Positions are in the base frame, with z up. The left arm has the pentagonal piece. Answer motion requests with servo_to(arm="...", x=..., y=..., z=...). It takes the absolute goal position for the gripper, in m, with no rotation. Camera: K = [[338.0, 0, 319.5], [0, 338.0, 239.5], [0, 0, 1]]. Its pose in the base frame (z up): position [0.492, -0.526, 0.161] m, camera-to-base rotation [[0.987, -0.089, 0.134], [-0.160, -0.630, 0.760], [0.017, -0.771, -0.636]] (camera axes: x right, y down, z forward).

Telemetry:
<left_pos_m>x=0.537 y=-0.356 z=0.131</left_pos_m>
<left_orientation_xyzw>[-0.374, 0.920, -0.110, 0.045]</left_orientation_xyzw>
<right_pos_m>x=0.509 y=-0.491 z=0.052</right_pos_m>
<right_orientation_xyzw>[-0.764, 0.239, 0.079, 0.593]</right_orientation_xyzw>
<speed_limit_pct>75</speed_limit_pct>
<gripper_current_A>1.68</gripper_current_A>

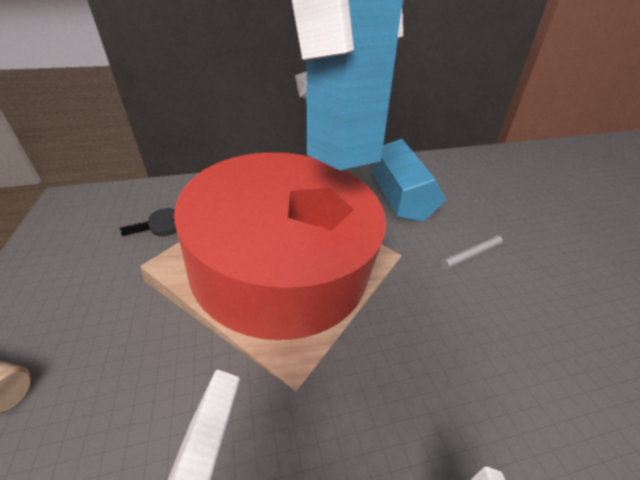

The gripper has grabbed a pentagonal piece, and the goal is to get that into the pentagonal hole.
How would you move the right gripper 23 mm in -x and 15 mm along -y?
servo_to(arm="right", x=0.486, y=-0.506, z=0.052)

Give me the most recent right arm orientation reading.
[-0.764, 0.239, 0.079, 0.593]

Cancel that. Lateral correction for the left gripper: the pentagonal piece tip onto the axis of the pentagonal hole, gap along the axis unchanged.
servo_to(arm="left", x=0.524, y=-0.367, z=0.131)
